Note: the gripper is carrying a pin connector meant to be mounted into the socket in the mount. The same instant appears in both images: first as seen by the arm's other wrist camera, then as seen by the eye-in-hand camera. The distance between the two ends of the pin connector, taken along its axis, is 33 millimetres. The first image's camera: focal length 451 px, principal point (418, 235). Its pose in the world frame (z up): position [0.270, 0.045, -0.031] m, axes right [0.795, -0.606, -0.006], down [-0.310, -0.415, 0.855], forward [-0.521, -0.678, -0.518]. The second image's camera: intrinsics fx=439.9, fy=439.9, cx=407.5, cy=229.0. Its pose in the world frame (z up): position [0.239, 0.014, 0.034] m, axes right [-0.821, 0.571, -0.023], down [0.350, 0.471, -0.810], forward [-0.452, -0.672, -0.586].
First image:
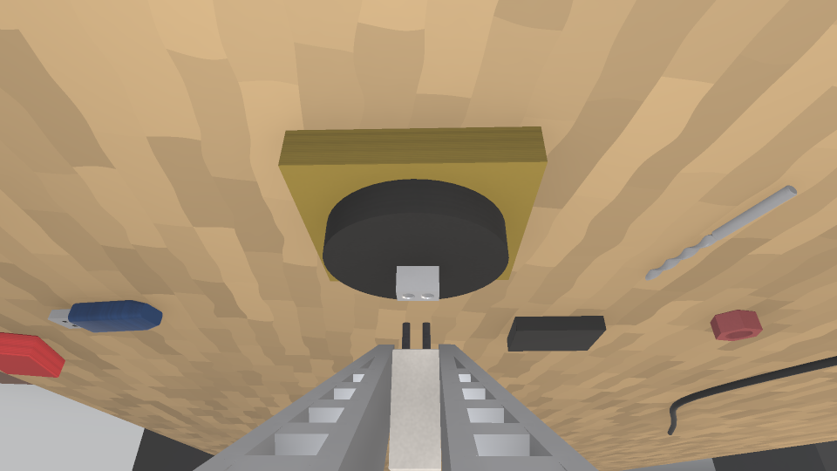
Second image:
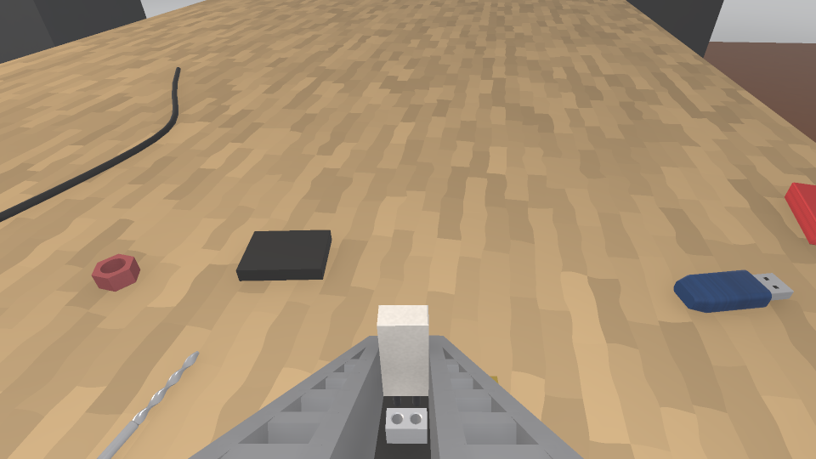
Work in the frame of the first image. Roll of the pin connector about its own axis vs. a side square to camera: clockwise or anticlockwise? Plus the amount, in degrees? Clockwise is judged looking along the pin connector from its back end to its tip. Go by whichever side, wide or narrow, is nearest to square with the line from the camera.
anticlockwise, 2°
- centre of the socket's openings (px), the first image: (417, 296)
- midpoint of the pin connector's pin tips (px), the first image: (416, 323)
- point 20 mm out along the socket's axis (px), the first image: (417, 373)
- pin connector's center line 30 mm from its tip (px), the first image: (415, 454)
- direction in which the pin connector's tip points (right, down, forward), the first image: [0.00, -0.86, 0.51]
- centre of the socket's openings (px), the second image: (406, 418)
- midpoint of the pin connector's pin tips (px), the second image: (407, 403)
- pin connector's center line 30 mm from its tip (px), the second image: (403, 324)
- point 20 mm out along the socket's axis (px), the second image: (404, 373)
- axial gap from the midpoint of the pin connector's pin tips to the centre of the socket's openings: 7.7 mm
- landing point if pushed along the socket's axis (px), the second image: (407, 419)
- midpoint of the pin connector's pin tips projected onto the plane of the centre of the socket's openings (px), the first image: (416, 295)
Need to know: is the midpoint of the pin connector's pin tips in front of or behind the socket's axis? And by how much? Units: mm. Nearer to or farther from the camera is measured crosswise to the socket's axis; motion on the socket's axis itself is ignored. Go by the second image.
in front, 0.3 mm
